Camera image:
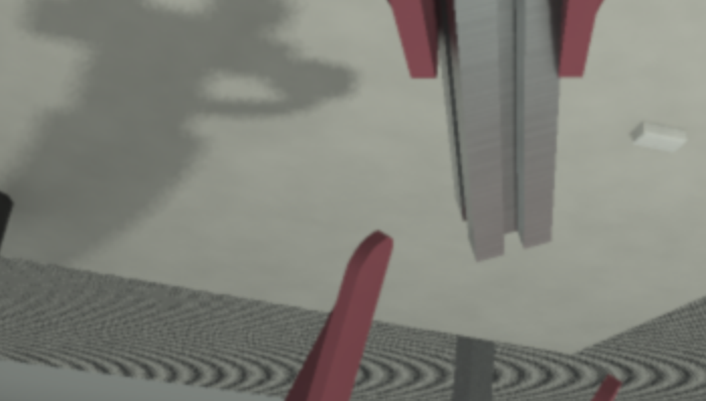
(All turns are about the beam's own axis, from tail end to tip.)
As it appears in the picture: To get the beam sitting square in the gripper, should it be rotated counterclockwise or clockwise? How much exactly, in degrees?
clockwise, 16.8°

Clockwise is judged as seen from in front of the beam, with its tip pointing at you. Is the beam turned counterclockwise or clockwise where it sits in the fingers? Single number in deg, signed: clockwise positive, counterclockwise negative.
16.8

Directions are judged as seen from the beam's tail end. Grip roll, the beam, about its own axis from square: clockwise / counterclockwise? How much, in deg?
counterclockwise, 16.8°

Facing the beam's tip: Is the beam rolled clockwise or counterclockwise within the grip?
clockwise
